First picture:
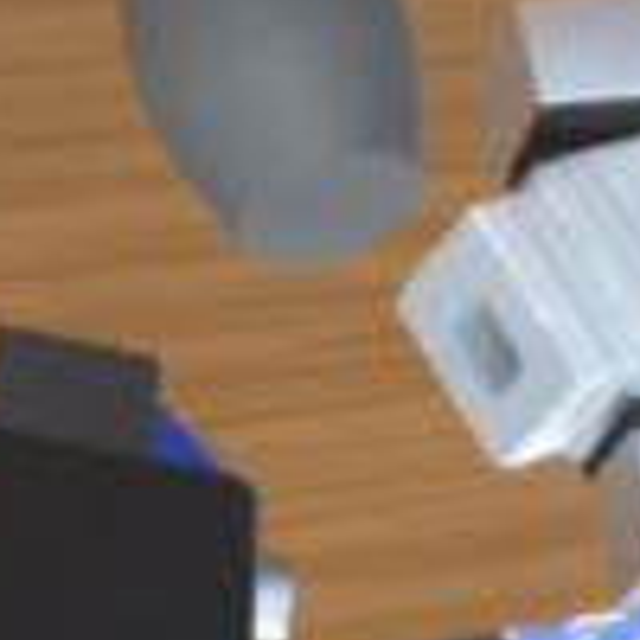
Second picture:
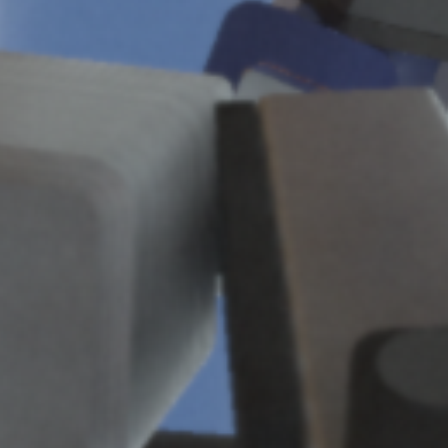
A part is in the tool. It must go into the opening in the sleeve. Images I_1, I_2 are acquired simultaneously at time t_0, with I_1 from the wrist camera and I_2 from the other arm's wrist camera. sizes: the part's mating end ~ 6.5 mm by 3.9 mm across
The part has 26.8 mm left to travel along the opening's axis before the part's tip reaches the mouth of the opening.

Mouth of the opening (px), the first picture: (483, 341)
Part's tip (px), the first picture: (217, 477)
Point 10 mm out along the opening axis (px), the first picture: (374, 377)
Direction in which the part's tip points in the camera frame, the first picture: [0.72, -0.17, 0.67]
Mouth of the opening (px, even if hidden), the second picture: (102, 169)
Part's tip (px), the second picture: (278, 110)
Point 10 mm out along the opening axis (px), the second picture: (154, 125)
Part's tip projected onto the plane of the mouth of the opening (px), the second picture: (166, 226)
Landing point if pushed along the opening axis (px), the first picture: (532, 367)

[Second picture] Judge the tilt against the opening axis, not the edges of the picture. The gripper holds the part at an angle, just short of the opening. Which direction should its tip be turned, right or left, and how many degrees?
Left, 3 degrees

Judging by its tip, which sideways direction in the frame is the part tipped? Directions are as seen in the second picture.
Right

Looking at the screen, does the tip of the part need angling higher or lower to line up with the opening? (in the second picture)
Lower

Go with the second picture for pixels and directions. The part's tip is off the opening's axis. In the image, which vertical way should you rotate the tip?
Down

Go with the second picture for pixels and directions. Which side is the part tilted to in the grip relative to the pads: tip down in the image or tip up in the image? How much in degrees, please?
Up, 7°

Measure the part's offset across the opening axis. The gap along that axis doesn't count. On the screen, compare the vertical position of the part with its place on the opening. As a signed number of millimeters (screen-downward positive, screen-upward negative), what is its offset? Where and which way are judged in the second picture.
+3 mm

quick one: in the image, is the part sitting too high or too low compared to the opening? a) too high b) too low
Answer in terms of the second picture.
b

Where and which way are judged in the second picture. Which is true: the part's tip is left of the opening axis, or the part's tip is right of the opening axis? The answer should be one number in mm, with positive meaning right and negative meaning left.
4

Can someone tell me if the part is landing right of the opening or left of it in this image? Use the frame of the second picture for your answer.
It's landing right of it.

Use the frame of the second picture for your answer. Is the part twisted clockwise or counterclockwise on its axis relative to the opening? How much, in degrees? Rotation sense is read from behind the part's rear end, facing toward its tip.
Counterclockwise, 17°

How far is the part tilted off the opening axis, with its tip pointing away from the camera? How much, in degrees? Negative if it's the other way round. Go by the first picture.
5

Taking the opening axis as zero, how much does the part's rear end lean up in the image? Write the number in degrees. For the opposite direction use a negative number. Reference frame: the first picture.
4
